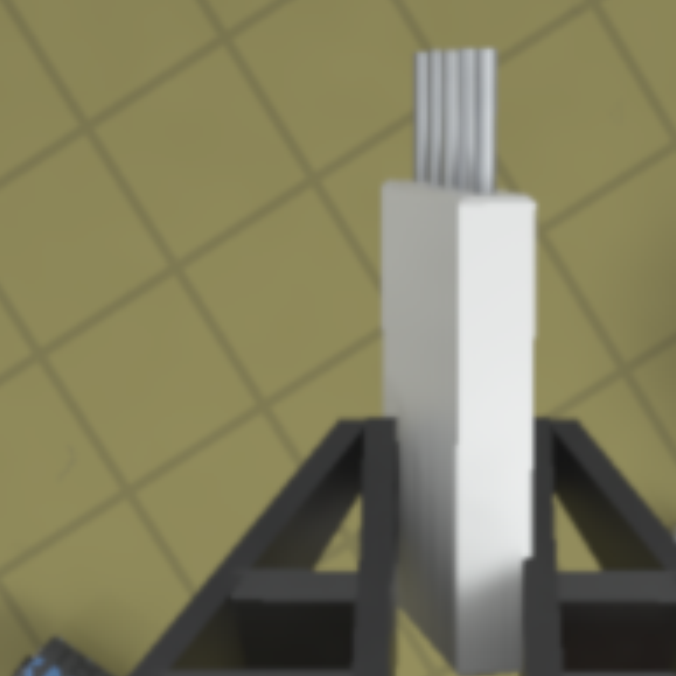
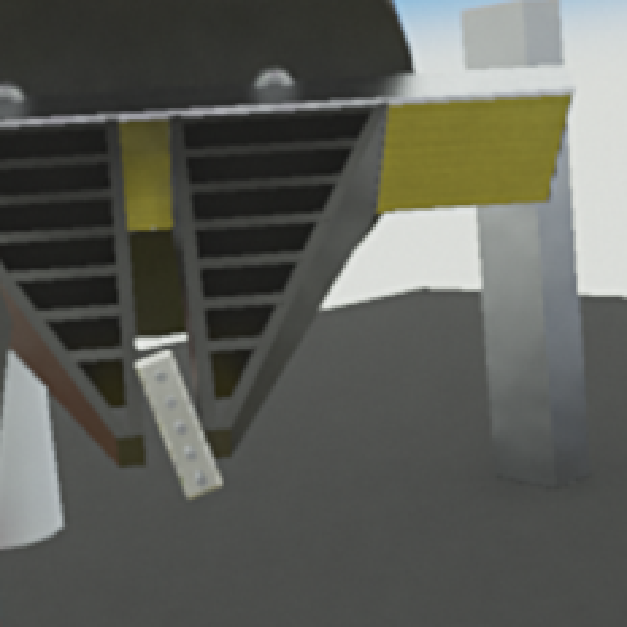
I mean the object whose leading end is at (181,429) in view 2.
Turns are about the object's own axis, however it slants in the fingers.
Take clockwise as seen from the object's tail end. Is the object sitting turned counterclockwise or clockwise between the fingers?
Clockwise
